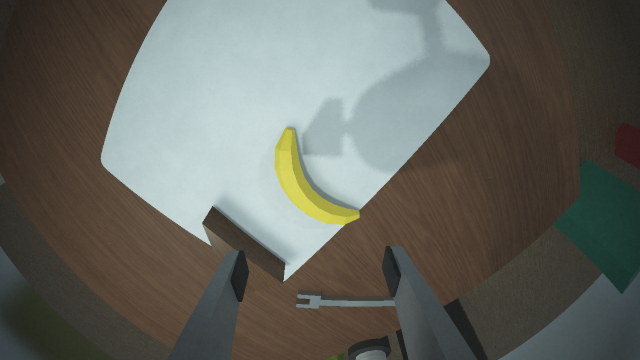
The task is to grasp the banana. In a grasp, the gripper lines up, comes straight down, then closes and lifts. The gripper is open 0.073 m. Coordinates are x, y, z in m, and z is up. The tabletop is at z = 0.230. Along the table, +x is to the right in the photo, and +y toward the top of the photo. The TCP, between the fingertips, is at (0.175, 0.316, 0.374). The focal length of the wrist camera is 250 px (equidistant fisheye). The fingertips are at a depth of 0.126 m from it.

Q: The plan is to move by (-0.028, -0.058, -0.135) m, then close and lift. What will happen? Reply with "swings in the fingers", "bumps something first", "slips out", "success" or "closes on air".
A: bumps something first

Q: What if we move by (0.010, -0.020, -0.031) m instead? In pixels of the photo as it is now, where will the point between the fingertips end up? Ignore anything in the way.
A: (330, 251)

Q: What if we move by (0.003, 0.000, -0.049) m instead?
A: (318, 211)

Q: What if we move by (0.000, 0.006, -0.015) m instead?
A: (314, 234)

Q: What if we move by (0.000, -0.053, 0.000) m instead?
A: (316, 316)

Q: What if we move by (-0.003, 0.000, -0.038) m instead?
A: (309, 220)

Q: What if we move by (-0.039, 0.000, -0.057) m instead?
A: (260, 205)

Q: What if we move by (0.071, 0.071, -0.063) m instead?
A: (417, 106)

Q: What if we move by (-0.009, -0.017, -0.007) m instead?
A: (300, 274)
